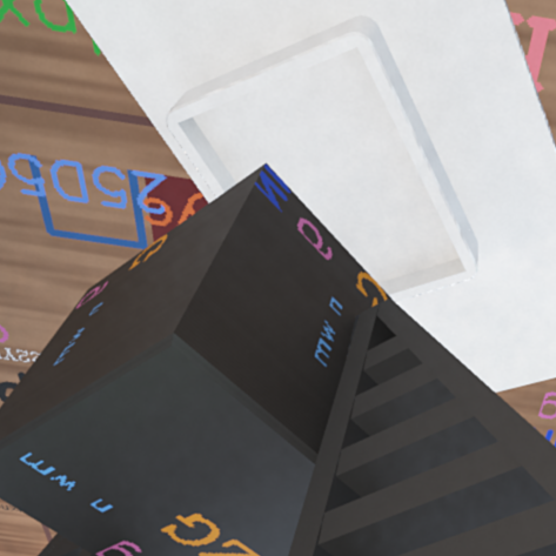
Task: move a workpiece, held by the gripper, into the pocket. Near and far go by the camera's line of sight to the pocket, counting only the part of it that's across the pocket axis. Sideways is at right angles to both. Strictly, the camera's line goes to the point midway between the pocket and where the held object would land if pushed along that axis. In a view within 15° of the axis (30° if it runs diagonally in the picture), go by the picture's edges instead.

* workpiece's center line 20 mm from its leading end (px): (260, 448)

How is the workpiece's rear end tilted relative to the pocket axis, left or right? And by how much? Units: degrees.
0.5° left

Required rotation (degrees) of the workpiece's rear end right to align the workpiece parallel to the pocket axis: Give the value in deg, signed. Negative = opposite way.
0.5
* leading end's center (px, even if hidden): (295, 343)

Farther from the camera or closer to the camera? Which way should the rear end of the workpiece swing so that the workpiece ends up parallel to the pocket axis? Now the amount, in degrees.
0.4° farther

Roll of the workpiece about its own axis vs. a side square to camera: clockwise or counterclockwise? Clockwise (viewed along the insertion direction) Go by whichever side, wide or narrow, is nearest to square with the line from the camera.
clockwise
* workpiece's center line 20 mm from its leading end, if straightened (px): (261, 449)

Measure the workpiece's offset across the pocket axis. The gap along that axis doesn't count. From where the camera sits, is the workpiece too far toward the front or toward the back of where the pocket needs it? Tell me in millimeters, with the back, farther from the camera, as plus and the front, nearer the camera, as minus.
-1.3 mm
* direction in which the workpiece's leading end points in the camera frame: [0.07, -0.62, 0.78]

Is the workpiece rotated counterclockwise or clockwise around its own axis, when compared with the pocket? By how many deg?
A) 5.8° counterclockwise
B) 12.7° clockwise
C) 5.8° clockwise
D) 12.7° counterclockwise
D

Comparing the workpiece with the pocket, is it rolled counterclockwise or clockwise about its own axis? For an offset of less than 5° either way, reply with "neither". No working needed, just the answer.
counterclockwise
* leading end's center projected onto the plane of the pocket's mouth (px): (341, 199)
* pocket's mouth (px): (331, 201)
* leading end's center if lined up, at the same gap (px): (282, 345)
